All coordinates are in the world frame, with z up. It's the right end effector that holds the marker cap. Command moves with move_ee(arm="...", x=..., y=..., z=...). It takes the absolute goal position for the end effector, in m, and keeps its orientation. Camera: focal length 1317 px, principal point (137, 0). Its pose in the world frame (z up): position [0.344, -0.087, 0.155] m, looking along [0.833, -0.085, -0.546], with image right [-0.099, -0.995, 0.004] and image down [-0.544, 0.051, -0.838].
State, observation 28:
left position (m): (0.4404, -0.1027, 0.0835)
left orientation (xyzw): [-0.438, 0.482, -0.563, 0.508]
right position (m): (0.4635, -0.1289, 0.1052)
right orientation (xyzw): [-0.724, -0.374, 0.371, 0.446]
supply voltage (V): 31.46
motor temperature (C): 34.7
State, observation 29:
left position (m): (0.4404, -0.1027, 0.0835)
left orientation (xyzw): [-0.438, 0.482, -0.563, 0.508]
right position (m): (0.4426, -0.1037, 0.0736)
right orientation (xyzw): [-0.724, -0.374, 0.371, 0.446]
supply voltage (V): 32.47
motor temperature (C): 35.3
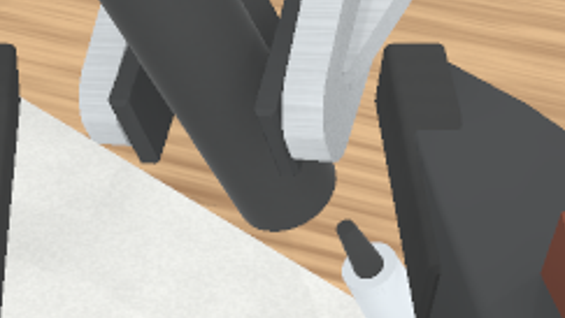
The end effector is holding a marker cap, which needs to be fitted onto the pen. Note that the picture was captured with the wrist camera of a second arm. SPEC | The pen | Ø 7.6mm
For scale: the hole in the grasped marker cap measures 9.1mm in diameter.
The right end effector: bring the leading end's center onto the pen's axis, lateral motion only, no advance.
move_ee(arm="right", x=0.4452, y=-0.1062, z=0.0750)
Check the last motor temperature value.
35.3 C
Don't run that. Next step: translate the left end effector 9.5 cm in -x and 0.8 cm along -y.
move_ee(arm="left", x=0.3454, y=-0.1107, z=0.0835)
